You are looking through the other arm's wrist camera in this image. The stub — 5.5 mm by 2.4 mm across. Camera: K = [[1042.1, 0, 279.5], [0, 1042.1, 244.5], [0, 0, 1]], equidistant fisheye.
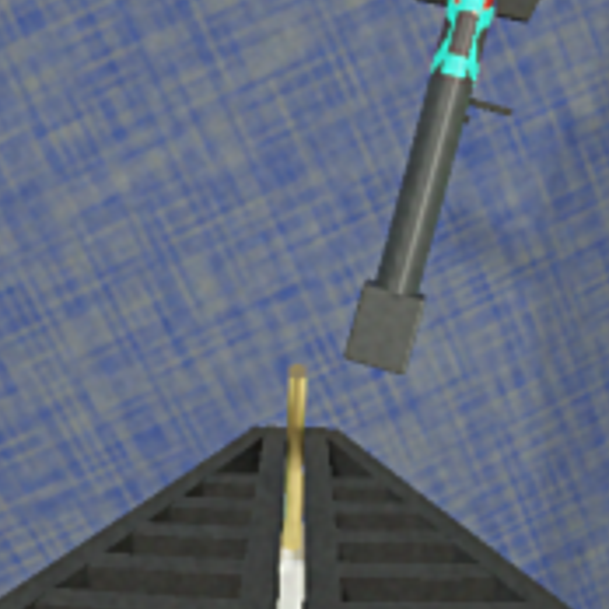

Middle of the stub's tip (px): (297,371)
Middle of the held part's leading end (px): (375,361)
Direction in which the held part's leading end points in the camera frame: [-0.26, 0.96, 0.07]
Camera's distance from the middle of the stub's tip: 13.8 cm
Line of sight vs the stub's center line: 69 degrees
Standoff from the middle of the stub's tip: 2 mm
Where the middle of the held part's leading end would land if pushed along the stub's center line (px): (374,377)
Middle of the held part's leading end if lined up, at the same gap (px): (298,355)
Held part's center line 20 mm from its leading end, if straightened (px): (383,210)

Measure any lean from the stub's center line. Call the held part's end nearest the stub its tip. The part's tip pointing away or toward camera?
toward

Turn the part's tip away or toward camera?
away

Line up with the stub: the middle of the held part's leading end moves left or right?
Left

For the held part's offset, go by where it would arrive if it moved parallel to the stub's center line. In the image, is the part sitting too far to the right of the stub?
Yes

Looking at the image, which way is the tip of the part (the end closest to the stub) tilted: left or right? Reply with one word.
left

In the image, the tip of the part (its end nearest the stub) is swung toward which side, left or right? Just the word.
left

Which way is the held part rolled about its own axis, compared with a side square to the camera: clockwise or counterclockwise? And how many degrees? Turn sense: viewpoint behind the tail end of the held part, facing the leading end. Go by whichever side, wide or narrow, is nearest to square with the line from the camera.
0 degrees
